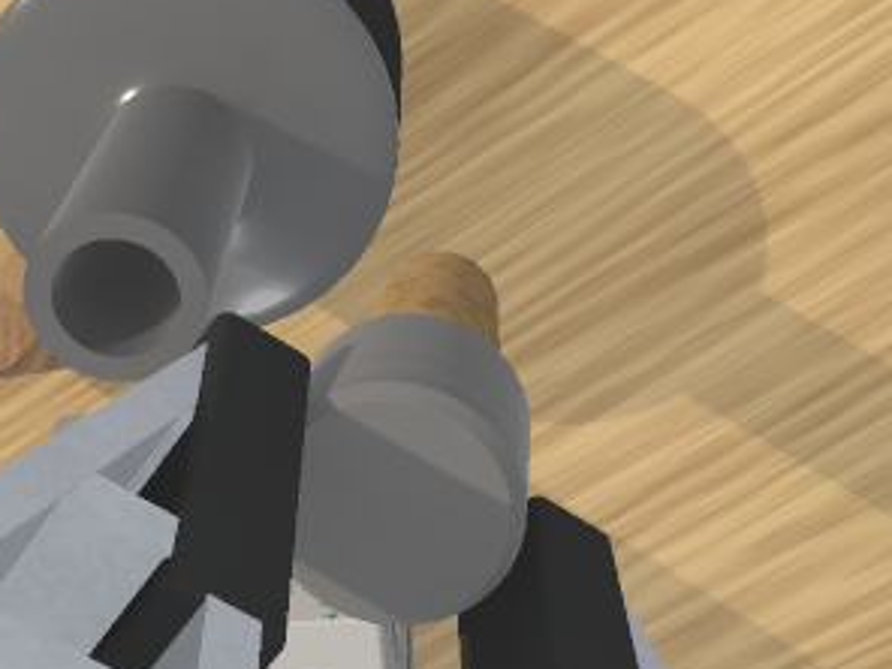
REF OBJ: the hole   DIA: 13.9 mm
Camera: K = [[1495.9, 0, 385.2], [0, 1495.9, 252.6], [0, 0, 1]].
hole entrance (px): (116, 299)
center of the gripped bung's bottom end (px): (441, 305)
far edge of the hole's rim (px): (106, 355)
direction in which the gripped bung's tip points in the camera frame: [0.11, -0.29, 0.95]
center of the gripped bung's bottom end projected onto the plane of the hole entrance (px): (439, 261)
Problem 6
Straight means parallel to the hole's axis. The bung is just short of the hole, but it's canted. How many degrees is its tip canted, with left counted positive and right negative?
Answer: -7°
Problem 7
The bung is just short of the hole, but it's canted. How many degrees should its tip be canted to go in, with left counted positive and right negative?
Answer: +7°
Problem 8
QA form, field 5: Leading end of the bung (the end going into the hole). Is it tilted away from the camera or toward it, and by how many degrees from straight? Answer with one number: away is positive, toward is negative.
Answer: 5°
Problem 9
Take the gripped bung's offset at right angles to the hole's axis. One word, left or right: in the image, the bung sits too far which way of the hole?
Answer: right
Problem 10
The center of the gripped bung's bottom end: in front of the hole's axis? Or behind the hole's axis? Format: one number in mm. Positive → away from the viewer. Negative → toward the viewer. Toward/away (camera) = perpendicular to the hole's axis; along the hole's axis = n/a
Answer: -12.0
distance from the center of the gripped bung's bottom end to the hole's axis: 34.6 mm
